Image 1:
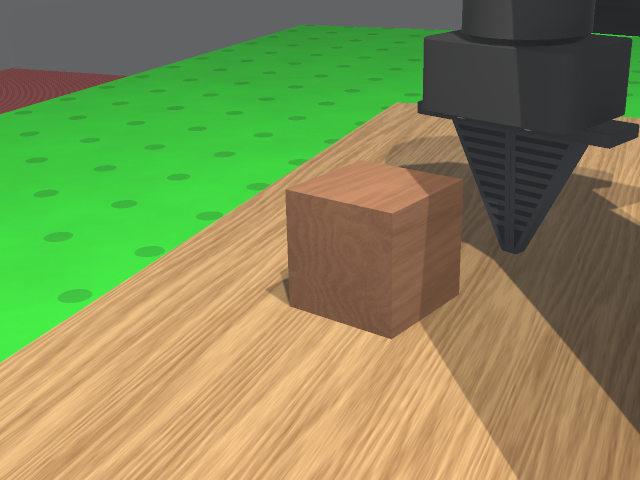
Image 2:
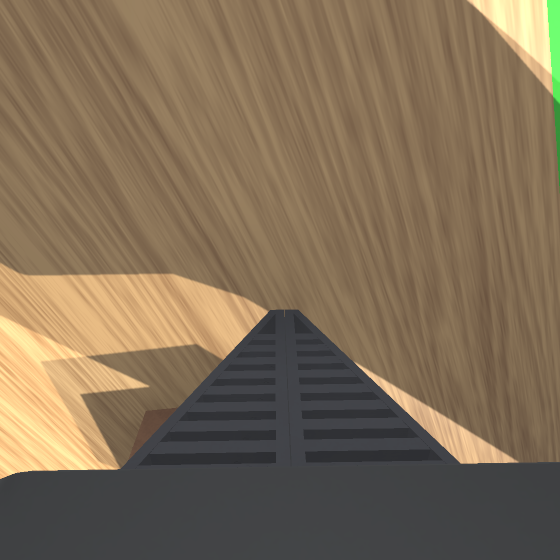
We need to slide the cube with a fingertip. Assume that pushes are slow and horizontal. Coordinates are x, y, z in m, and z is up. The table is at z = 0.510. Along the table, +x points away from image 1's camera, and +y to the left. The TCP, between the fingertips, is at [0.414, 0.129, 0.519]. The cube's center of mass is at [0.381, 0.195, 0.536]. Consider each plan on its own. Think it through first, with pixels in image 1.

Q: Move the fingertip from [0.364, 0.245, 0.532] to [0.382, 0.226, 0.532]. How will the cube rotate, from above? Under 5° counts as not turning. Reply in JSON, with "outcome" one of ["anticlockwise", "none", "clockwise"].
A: Center of mass: [375, 243]
Path: [253, 271] to [301, 254]
Looking along the push, its line passes 0.022 m left of the center of mass.
Pushing on the left turns it clockwise.
Answer: {"outcome": "clockwise"}

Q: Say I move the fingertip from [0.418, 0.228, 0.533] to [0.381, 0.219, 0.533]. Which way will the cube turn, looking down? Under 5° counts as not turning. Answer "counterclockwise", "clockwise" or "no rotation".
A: Center of mass: [375, 243]
Path: [297, 221] to [317, 251]
Looking along the push, its line passes 0.024 m right of the center of mass.
Pushing on the right turns it counterclockwise.
Answer: counterclockwise

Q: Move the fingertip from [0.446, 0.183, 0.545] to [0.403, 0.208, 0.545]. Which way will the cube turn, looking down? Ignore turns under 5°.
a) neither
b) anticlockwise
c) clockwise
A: Center of mass: [375, 243]
Path: [391, 177] to [341, 206]
Looking along the push, its line passes 0.023 m right of the center of mass.
Pushing on the right turns it counterclockwise.
Answer: b
